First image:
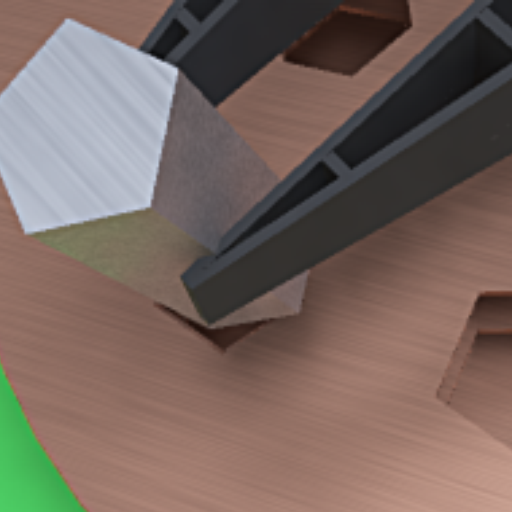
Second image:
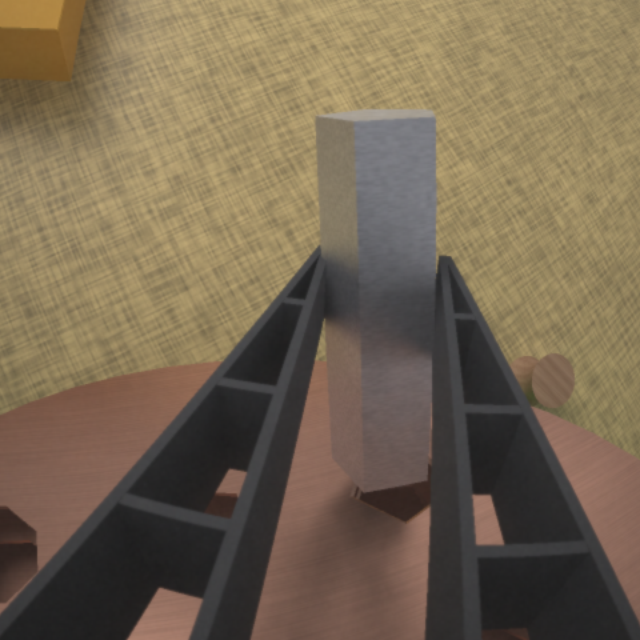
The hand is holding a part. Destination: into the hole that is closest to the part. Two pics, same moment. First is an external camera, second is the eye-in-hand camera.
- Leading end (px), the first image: (248,260)
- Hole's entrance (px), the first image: (228,279)
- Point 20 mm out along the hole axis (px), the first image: (212,240)
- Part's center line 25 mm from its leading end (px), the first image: (215,235)
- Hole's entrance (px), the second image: (399,480)
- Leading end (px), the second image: (384,459)
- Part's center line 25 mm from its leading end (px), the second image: (384,389)
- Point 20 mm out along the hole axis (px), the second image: (407,441)
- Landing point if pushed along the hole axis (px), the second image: (379,487)
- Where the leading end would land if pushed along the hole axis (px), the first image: (258,288)

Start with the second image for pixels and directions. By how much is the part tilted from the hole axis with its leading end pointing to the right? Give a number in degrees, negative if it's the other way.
7

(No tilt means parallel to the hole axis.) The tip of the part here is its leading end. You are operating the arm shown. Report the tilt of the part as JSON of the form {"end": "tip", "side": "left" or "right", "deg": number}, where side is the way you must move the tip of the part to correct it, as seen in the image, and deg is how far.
{"end": "tip", "side": "left", "deg": 7}

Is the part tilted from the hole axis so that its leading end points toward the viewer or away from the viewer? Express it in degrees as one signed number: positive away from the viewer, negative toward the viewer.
-11

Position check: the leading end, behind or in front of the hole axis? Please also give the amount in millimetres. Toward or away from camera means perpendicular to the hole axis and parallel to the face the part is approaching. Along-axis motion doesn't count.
4 mm in front

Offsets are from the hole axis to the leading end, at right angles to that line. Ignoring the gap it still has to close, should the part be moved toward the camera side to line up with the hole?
No

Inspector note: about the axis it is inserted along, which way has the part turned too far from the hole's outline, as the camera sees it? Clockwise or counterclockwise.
clockwise
